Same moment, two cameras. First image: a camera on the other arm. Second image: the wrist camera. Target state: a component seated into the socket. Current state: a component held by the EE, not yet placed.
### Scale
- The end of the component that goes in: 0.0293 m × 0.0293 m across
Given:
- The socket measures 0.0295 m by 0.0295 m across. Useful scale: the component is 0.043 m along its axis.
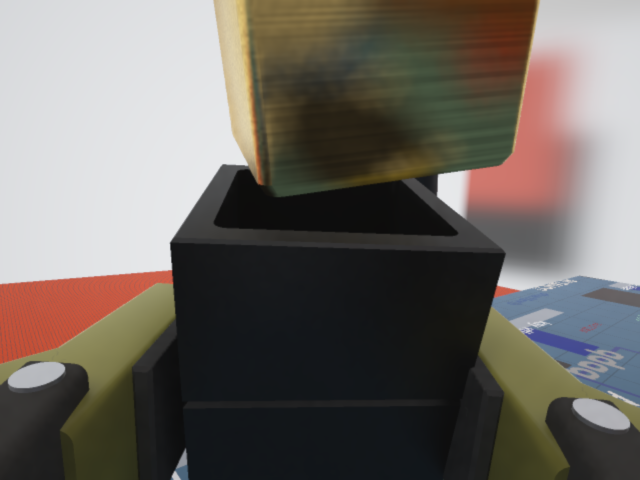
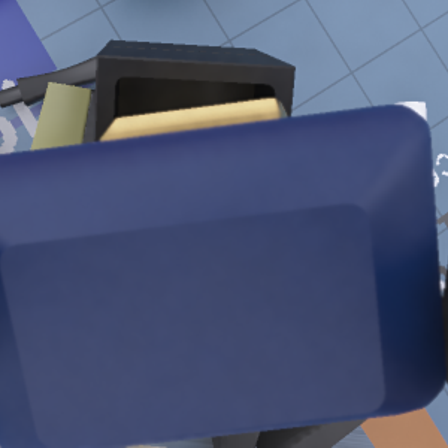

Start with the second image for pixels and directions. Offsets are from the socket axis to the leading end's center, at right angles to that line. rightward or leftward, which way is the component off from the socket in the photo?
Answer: rightward
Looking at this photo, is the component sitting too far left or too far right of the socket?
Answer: It's sitting too far right.
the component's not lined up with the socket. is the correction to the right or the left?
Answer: to the left
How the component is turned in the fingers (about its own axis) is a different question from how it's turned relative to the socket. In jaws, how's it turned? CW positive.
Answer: -12°
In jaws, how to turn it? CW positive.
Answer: +12°
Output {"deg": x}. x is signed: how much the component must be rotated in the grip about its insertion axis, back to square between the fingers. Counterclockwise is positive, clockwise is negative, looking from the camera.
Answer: {"deg": -12}
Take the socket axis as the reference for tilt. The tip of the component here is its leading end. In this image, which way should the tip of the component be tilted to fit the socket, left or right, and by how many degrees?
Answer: Left, 8 degrees
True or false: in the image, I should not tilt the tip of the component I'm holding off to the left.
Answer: False
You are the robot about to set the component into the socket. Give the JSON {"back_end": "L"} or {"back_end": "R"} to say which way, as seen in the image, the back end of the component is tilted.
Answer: {"back_end": "L"}
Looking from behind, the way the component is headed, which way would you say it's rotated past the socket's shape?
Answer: Counterclockwise.
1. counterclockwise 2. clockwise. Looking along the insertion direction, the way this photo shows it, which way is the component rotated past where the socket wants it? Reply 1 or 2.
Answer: 1
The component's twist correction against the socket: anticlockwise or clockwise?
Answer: The twist correction is clockwise.
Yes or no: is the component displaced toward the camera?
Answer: No
